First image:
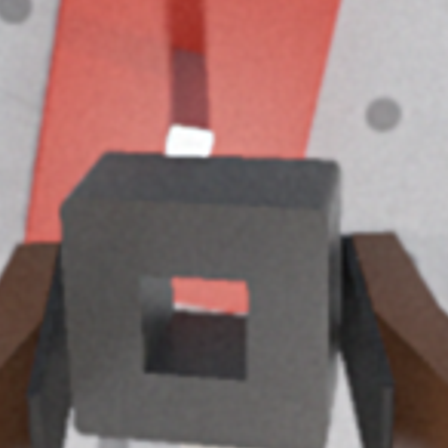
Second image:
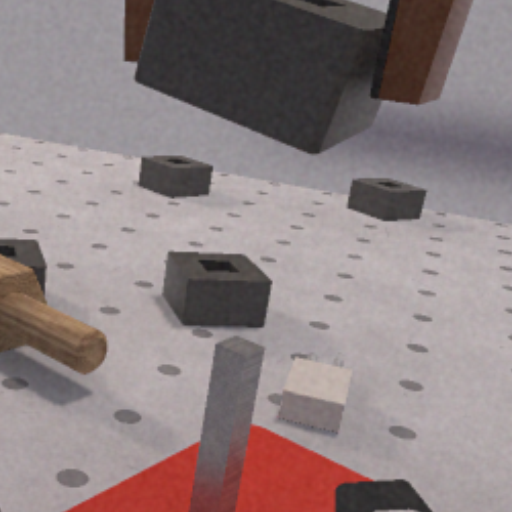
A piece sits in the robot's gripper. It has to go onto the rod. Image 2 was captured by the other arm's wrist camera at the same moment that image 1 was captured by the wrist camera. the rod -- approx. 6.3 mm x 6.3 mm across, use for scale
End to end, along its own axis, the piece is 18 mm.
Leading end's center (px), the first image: (220, 267)
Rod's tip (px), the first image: (188, 149)
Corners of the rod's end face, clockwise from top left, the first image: (172, 127), (211, 134), (203, 170), (165, 163)
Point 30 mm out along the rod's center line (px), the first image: (188, 228)
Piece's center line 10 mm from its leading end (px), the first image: (206, 300)
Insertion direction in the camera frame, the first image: [0.01, -0.36, 0.93]
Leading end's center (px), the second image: (257, 105)
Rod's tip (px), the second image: (240, 345)
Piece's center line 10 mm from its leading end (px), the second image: (278, 43)
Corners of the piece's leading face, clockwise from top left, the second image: (129, 80), (213, 65), (373, 127), (315, 157)
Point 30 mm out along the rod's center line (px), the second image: (268, 179)
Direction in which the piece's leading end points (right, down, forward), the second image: [-0.24, 0.84, 0.48]
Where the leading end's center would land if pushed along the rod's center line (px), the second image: (220, 337)
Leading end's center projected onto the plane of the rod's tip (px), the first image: (213, 151)

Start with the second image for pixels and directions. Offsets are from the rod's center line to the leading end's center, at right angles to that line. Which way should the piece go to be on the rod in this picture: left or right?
right

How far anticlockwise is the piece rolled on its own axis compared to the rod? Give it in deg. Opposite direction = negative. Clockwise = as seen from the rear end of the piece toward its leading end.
12.6

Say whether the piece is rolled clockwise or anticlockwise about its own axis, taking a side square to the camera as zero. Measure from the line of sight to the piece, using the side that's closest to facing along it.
Clockwise

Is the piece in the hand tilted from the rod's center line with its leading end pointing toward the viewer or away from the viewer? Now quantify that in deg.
6.8 degrees away

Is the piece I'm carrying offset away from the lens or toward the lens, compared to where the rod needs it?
It's offset away from the lens.

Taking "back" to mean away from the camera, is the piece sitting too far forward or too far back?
too far back

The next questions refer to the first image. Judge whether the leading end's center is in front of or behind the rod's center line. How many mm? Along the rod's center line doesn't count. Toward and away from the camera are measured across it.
1 mm behind
